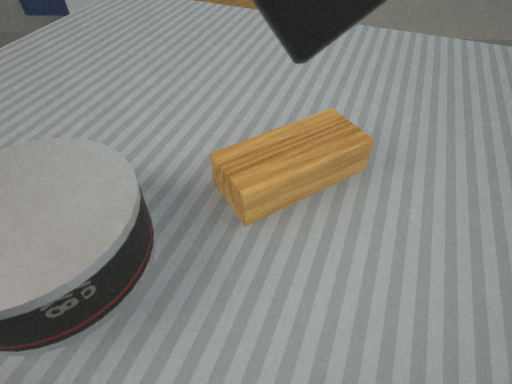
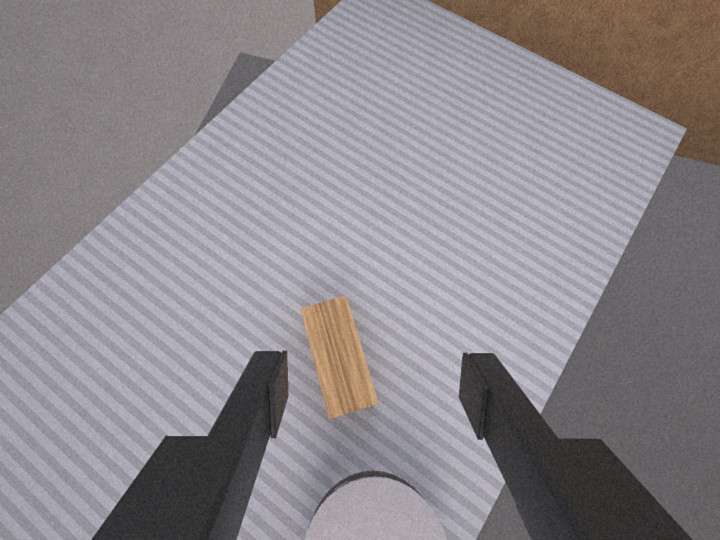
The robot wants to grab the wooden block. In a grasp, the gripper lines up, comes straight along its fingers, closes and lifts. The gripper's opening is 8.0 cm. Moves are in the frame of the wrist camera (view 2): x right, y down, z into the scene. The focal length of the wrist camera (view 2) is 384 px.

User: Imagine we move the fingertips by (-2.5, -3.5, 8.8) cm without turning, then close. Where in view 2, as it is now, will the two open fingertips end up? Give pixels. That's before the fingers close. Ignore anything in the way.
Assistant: (274, 288) and (390, 290)

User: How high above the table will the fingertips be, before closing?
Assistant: 4.1 cm

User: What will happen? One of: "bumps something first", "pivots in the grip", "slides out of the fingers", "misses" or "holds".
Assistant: misses

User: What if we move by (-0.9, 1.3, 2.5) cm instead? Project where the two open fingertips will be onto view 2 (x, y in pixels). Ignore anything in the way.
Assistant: (280, 384) and (431, 385)

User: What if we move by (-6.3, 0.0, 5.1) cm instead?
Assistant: (197, 350) and (332, 351)
